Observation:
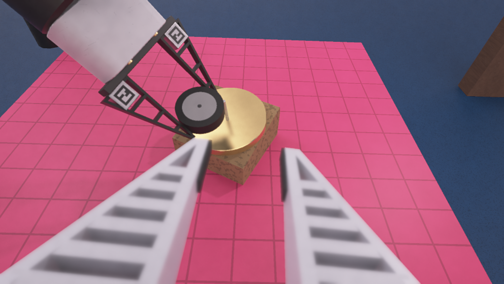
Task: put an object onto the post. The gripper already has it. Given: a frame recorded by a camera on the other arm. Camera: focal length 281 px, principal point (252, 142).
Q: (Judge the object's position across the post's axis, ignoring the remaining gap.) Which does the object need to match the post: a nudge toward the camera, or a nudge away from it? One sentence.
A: It needs a nudge away from the camera.

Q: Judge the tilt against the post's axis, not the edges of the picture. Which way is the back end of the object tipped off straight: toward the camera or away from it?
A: The back end is tipped toward the camera.

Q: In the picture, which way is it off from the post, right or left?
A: left

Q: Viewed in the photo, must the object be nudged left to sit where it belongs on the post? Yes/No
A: No
